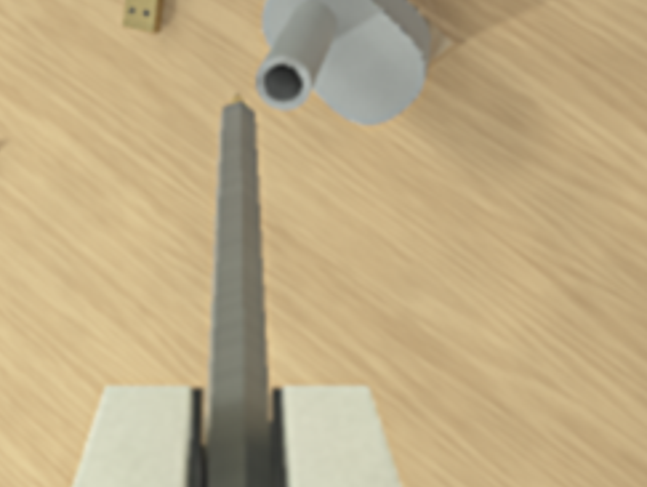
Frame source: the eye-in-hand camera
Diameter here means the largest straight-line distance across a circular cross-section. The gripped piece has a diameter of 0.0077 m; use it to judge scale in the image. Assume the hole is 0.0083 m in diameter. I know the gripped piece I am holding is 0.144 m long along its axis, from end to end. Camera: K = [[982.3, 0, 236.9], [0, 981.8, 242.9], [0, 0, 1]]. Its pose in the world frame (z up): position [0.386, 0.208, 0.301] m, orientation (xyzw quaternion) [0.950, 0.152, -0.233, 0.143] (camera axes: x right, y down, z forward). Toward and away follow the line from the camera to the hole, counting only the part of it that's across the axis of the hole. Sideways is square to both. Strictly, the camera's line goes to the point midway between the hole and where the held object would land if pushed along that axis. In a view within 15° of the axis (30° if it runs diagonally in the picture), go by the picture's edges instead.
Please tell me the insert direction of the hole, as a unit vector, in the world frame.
[-0.32, 0.21, -0.92]
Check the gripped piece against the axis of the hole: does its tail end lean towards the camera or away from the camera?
Towards
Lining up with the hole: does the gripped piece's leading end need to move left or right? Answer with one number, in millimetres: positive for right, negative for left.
+7.1
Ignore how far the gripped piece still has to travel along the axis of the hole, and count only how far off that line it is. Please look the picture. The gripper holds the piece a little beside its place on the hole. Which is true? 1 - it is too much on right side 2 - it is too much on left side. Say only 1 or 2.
2
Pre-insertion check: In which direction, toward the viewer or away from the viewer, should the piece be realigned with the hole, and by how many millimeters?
Toward the viewer, 6.9 mm
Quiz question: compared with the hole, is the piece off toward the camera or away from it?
Away from it
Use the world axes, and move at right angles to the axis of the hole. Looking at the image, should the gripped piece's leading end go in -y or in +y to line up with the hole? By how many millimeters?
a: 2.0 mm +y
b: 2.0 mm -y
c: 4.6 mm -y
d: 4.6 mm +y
d
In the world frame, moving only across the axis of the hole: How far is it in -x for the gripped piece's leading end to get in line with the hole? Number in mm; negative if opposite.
-8.5
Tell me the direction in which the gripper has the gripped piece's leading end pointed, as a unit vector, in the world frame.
[-0.52, 0.11, -0.85]
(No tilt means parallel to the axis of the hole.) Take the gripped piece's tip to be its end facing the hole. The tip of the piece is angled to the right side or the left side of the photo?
It is angled to the left side.
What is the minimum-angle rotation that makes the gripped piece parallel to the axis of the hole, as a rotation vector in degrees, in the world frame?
[4, -12, -4]
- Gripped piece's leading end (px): (237, 95)
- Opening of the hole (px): (283, 83)
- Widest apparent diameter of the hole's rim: 40 px
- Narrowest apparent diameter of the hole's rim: 37 px
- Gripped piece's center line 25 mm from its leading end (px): (237, 139)
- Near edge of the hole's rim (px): (292, 67)
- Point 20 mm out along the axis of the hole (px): (264, 120)
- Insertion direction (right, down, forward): [0.22, -0.49, 0.84]
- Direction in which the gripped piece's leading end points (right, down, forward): [0.00, -0.46, 0.89]
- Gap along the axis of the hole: 1.3 mm
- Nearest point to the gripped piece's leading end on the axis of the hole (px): (282, 85)
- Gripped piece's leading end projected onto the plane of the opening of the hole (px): (238, 93)
